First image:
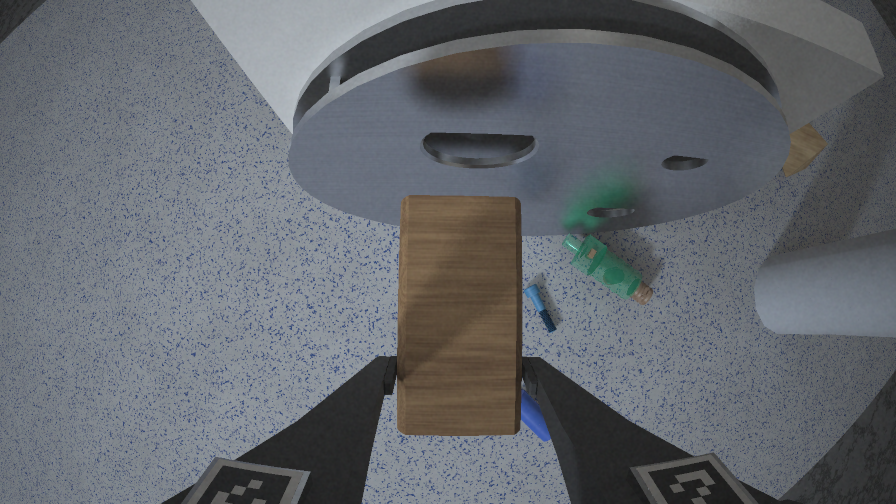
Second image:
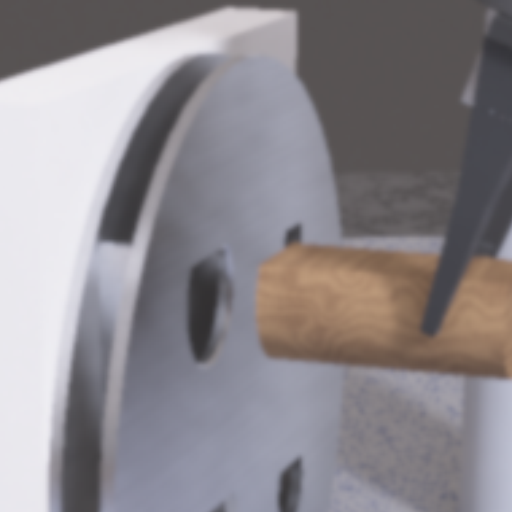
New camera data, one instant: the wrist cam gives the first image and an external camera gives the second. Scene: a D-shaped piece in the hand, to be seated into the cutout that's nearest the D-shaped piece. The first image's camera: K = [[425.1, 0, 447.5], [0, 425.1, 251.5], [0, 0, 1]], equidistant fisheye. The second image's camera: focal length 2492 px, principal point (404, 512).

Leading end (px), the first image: (460, 205)
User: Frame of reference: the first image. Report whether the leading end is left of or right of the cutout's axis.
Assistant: Left
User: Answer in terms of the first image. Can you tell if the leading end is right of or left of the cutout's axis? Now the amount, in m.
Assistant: Left, 0.0057 m
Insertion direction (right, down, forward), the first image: [0.01, -0.99, 0.15]
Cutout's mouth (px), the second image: (210, 297)
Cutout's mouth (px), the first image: (479, 148)
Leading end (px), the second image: (276, 291)
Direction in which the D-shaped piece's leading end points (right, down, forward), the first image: [0.01, -0.99, 0.15]
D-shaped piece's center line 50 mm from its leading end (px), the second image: (463, 306)
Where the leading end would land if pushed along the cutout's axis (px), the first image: (461, 142)
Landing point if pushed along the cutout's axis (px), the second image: (203, 285)
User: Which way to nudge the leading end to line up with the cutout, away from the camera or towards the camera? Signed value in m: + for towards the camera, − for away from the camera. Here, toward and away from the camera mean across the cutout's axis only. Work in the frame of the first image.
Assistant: -0.0050
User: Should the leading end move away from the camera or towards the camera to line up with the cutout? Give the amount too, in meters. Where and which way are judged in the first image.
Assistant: Away, 0.0050 m
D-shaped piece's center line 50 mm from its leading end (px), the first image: (459, 377)
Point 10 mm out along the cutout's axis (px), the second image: (246, 300)
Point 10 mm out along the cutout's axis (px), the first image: (479, 177)
